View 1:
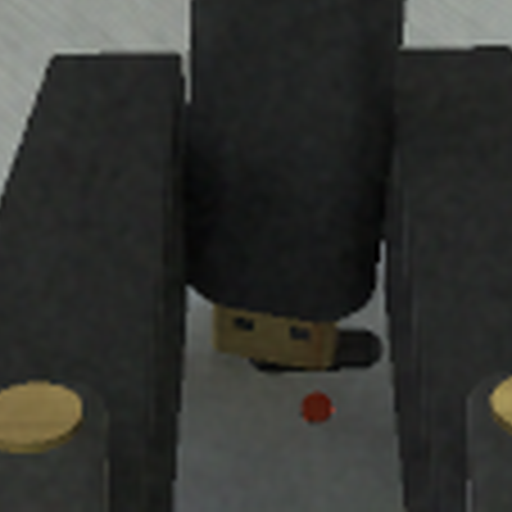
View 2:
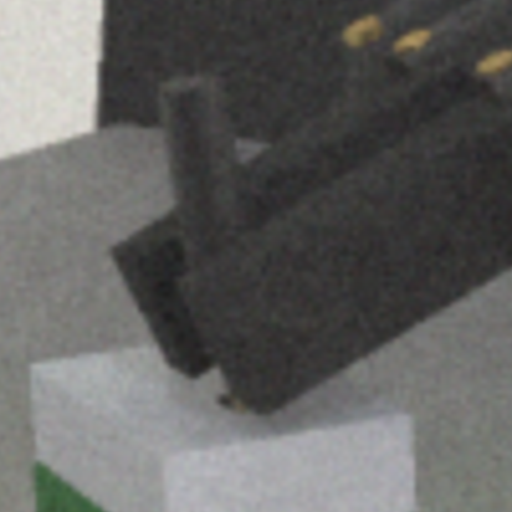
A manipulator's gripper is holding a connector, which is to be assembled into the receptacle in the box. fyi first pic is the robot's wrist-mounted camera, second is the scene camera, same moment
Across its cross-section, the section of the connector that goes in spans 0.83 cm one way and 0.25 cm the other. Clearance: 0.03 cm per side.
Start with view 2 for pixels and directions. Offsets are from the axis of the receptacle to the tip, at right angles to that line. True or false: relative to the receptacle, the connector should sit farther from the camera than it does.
True
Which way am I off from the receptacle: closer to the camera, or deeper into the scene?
Closer to the camera.
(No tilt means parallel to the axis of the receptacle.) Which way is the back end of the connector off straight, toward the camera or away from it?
Away from the camera, by 4°.
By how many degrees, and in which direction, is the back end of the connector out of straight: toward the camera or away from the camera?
4°, away from the camera
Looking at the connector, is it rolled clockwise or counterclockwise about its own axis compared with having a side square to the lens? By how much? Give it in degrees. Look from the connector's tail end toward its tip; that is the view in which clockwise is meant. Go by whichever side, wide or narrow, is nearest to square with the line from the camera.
Unclear from this view: somewhere between 20 degrees clockwise and 14 degrees counterclockwise. A closer look or another angle would help.
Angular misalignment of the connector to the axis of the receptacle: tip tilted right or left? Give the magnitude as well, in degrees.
6 degrees right
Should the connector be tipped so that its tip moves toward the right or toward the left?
Its tip should move toward the left.
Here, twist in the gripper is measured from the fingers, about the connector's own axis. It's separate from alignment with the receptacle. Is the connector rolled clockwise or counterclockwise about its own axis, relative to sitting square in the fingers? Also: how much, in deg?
10 degrees clockwise
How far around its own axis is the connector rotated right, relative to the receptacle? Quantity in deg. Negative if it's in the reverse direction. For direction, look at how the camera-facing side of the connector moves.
-11
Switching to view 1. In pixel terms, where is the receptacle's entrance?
[315, 350]
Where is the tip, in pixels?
[272, 348]
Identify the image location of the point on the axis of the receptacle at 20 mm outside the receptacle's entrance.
[304, 143]
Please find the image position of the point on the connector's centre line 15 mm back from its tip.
[284, 182]
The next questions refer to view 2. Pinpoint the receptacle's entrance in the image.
[235, 403]
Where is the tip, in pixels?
[244, 405]
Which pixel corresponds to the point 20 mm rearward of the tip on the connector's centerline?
[215, 237]
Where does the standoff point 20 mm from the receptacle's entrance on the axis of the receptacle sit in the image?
[223, 237]
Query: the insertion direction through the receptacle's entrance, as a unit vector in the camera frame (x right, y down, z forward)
[0.08, 0.98, 0.20]
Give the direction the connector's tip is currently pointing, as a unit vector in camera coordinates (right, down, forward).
[0.17, 0.98, 0.14]
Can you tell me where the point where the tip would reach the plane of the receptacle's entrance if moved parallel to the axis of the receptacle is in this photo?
[244, 409]
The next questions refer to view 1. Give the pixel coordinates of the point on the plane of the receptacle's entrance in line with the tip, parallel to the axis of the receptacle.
[273, 353]
